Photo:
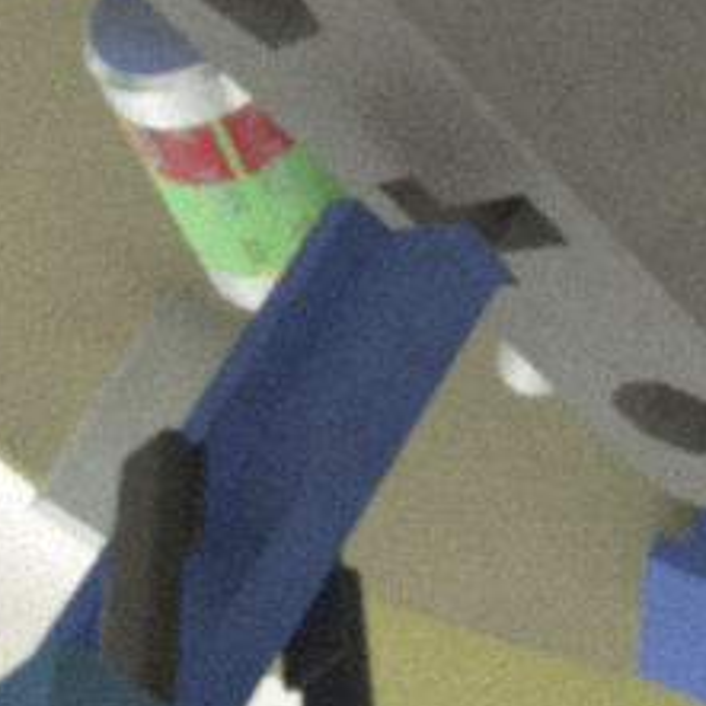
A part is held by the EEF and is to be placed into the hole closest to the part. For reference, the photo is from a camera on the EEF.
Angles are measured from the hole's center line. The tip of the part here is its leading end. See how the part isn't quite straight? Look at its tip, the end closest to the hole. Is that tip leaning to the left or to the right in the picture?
Right
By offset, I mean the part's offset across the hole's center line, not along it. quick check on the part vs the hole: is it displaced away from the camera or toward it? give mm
toward the camera, 7.4 mm
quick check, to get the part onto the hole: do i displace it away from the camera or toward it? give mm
away from the camera, 7.4 mm
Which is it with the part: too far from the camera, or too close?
Too close to the camera, 7.4 mm.
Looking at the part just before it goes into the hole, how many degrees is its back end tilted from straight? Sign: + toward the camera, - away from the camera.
-4°
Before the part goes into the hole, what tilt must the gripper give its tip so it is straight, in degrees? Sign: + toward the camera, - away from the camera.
-4°
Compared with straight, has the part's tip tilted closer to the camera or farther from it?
Closer to the camera.
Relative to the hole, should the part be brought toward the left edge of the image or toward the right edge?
It should be brought toward the right edge.
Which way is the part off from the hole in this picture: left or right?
left
